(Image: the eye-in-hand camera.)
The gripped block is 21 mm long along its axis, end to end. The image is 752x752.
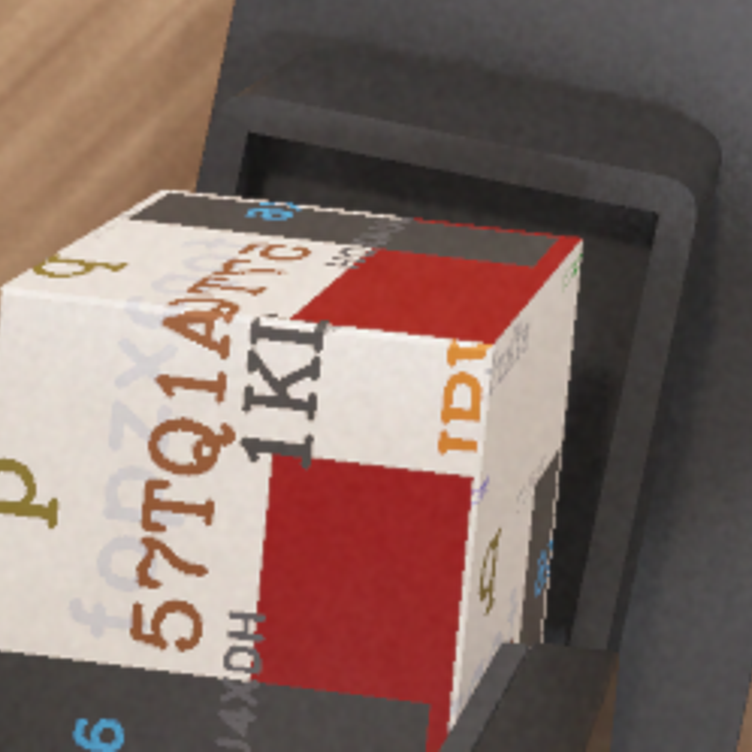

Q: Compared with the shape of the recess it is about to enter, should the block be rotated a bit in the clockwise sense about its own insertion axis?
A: Yes
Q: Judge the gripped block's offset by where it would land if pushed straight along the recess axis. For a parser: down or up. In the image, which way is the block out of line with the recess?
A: up
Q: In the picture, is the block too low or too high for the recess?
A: It's too high in the picture.
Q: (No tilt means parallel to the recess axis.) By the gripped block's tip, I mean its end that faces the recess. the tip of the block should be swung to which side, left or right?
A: left
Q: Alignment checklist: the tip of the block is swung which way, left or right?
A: right
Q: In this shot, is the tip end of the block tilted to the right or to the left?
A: It's tilted to the right.
